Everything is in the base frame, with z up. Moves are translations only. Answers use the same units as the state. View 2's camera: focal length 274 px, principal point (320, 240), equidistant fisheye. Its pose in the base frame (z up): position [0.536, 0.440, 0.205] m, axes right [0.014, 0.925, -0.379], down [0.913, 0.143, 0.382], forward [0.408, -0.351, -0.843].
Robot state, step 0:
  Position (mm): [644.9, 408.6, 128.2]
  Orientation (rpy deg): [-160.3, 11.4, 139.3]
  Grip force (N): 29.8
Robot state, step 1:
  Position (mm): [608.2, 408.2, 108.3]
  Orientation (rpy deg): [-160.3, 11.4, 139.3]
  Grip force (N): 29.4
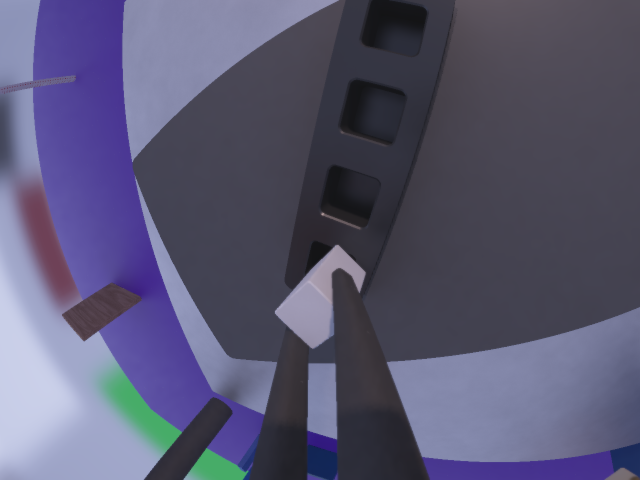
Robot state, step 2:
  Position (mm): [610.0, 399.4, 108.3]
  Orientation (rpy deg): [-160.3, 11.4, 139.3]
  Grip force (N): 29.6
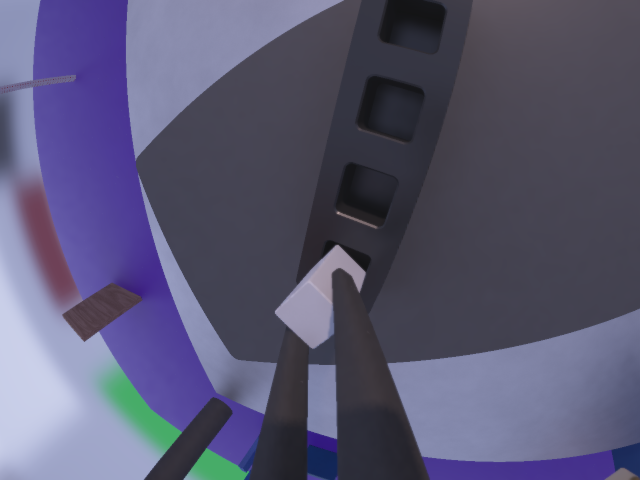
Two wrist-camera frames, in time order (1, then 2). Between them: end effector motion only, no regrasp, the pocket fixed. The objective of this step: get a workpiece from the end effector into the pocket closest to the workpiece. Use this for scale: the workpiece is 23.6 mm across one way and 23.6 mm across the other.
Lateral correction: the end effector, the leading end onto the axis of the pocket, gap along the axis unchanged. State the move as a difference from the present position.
[-1.1, 1.7, 0.0]
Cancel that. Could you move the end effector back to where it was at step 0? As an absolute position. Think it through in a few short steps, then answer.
Now at [610.0, 399.4, 108.3]
Move by [34.9, 9.2, 19.9]
x: 610.0 + 34.9 = 644.9
y: 399.4 + 9.2 = 408.6
z: 108.3 + 19.9 = 128.2
Answer: [644.9, 408.6, 128.2]
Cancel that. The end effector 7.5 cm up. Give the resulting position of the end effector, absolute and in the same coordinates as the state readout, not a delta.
[610.0, 399.4, 183.3]
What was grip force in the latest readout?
29.6 N
